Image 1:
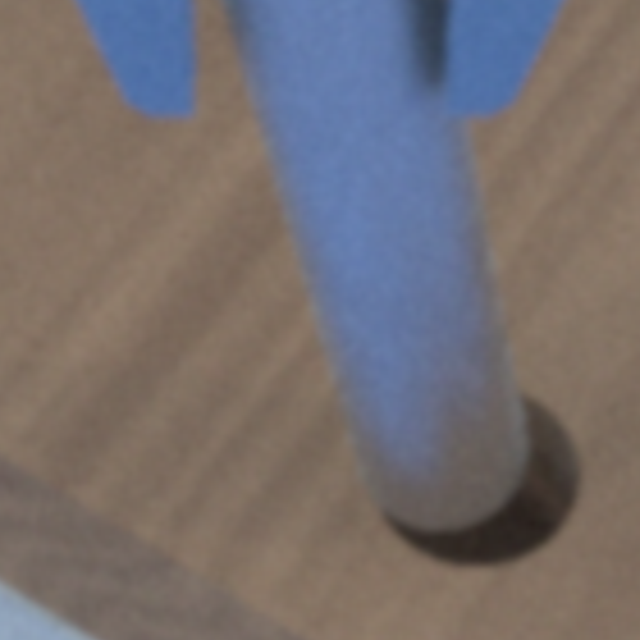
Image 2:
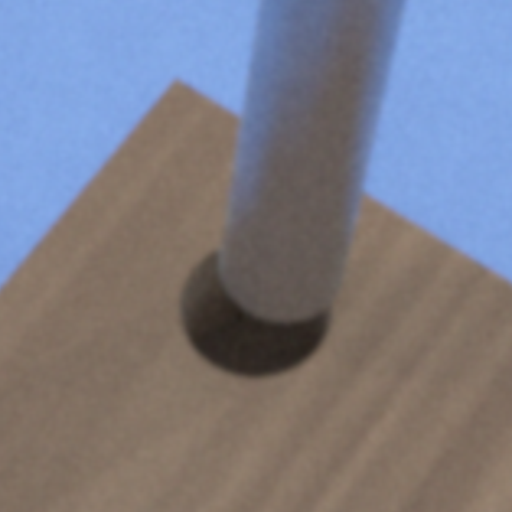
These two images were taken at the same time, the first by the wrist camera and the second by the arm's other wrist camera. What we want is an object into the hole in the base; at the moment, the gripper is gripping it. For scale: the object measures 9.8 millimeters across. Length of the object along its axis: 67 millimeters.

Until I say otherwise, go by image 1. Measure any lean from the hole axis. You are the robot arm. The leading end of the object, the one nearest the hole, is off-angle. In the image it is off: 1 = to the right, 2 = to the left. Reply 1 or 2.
1

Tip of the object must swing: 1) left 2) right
1

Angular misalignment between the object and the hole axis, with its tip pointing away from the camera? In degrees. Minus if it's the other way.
4

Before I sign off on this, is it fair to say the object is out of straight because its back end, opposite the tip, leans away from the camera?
No

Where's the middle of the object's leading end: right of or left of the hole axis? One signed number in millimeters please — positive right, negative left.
-2.0

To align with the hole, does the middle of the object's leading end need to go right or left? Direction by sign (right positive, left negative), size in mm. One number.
2.0
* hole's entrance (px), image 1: (476, 474)
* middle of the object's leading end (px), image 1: (442, 451)
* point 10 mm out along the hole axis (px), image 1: (477, 394)
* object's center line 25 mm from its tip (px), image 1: (396, 259)
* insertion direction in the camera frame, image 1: [0.03, 0.48, 0.88]
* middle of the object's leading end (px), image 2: (281, 266)
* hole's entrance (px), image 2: (256, 307)
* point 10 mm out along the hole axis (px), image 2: (255, 250)
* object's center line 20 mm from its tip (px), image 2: (308, 126)
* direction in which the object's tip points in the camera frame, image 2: [-0.12, 0.57, 0.81]
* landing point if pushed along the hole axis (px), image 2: (281, 295)
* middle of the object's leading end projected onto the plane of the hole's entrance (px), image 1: (442, 490)
